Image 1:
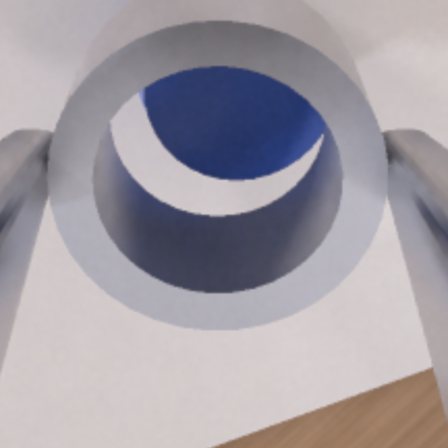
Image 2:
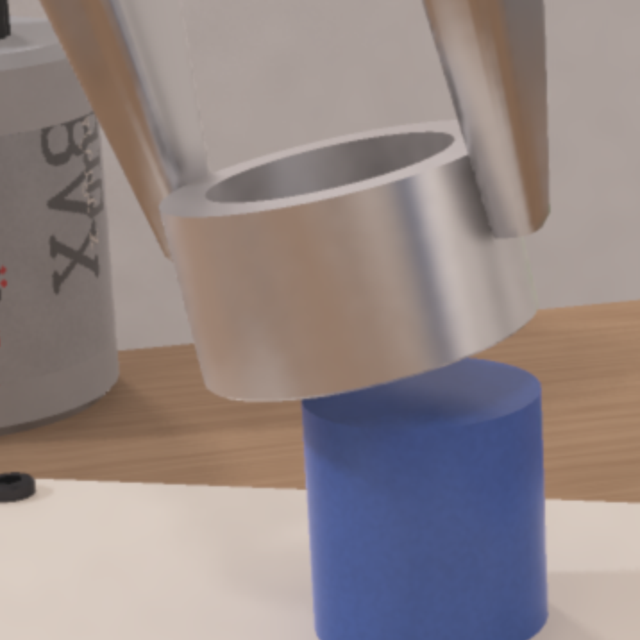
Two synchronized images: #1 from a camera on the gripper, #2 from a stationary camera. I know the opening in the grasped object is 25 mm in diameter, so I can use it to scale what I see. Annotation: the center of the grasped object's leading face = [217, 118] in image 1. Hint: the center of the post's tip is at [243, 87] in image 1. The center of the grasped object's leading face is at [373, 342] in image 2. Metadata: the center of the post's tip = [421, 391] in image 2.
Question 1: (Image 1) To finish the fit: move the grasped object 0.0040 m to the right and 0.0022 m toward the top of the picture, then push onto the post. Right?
No. Swing the grasped object's rear end 10° to the right and 4° toward the top of the picture, pivoting on its leading end. Then make that move, and push it straight on.
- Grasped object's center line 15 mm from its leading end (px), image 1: [217, 170]
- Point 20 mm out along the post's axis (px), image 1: [281, 137]
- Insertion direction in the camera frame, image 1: [-0.17, -0.30, 0.94]
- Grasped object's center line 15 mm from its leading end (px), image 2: [338, 199]
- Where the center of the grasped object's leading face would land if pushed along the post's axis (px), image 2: [375, 393]
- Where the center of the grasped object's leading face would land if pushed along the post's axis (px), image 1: [210, 106]

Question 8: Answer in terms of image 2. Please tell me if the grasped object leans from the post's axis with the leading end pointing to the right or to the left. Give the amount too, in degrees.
Right, 10°

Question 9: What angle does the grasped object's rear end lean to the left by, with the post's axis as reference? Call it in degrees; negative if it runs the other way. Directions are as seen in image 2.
10
